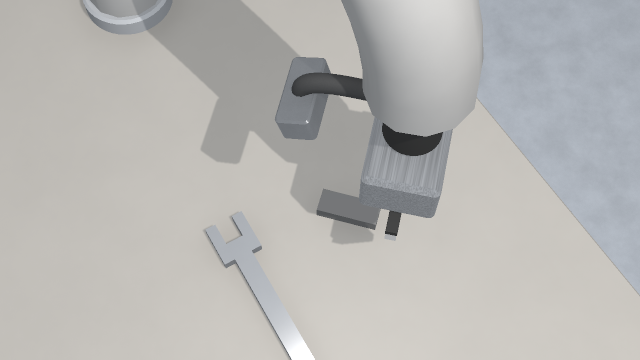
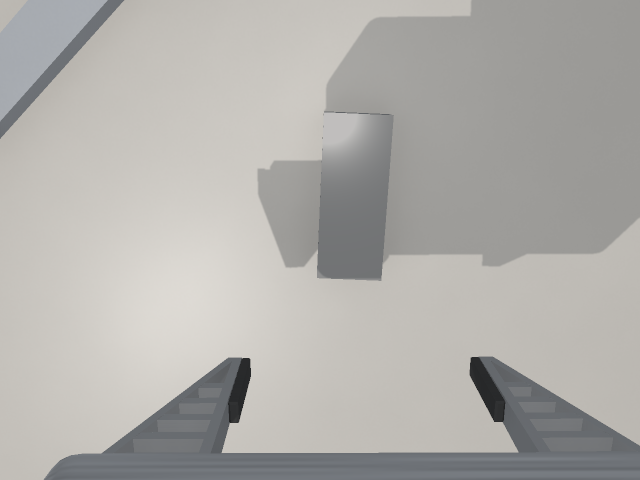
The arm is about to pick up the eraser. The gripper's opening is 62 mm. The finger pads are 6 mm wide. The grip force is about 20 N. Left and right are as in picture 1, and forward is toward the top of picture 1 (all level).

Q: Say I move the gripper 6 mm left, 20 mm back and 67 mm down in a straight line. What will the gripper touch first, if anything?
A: The table
